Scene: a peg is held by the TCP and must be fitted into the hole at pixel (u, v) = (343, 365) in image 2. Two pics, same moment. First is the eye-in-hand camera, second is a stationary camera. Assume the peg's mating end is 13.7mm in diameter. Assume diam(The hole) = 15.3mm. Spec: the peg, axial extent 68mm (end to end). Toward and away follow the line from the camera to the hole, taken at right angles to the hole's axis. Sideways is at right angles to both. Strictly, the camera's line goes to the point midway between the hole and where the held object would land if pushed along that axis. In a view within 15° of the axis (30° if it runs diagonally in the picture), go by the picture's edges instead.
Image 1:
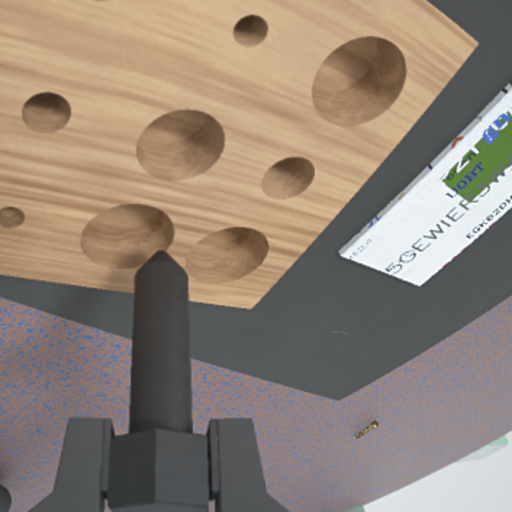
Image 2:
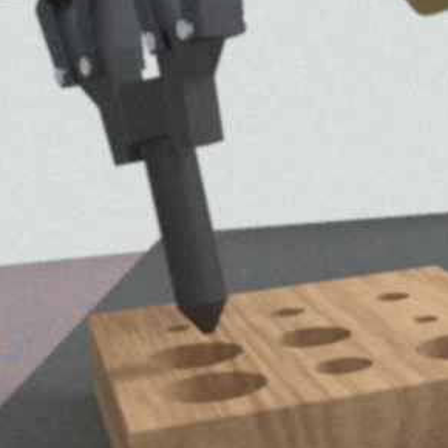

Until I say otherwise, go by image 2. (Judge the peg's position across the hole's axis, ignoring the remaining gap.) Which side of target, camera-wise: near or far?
Far.
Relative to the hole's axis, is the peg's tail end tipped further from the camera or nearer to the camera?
Further
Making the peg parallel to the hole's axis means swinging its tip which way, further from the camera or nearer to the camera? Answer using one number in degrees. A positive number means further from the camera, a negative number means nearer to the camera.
8
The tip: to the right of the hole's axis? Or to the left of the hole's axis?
Left
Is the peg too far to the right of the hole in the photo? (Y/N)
N
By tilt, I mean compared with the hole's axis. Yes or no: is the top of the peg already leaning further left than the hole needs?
yes
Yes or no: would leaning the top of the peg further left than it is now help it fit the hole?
no
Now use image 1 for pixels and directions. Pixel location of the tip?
(161, 253)
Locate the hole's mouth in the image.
(288, 178)
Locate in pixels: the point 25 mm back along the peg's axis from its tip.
(161, 334)
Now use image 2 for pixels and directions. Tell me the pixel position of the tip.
(209, 333)
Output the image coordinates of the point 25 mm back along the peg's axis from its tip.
(188, 240)
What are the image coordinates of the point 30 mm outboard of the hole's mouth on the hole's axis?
(332, 249)
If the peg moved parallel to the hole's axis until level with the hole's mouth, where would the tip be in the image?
(212, 359)
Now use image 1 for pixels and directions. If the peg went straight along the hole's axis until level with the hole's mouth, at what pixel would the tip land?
(156, 234)
